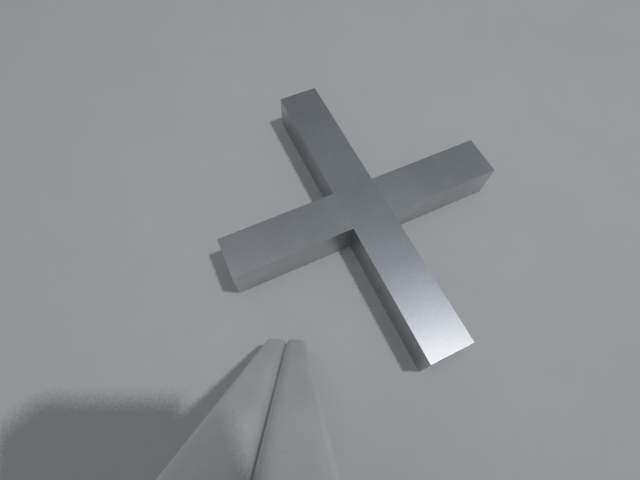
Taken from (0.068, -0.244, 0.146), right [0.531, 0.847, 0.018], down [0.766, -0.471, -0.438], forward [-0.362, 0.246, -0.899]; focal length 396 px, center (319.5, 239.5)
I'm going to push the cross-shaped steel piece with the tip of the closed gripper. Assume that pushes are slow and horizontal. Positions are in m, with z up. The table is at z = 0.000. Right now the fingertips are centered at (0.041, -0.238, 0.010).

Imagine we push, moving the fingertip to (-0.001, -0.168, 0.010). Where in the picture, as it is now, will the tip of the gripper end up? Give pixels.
(379, 170)

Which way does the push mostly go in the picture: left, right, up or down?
up

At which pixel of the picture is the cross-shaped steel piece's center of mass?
(360, 213)

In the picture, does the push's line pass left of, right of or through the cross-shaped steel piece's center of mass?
Through it

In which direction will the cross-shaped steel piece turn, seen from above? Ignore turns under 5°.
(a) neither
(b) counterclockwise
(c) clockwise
a

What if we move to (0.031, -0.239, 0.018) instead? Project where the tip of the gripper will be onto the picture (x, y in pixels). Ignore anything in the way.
(265, 318)
